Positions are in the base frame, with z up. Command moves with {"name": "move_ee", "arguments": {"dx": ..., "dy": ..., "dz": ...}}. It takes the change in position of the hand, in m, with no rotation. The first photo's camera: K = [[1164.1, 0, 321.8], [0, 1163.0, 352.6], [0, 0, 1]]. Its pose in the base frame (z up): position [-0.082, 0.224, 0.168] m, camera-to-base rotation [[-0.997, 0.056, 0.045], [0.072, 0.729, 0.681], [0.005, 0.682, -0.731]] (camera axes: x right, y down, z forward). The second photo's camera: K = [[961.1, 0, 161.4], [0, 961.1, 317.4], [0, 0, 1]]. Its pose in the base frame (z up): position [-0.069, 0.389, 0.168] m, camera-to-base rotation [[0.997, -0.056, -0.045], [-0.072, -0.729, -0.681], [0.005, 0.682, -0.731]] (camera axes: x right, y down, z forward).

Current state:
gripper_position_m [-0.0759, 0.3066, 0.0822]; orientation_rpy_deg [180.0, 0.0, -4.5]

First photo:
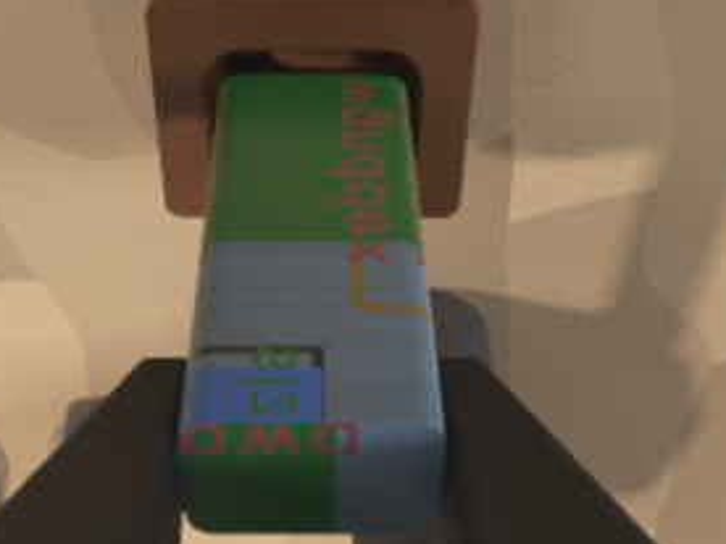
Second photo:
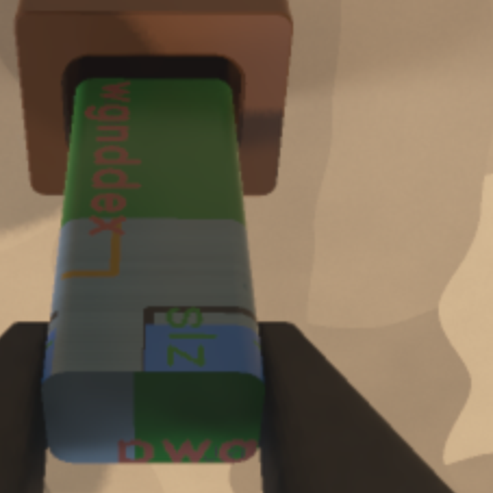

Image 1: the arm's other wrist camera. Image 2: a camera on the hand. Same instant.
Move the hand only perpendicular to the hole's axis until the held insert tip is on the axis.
{"name": "move_ee", "arguments": {"dx": 0.0000, "dy": 0.0003, "dz": 0.0000}}
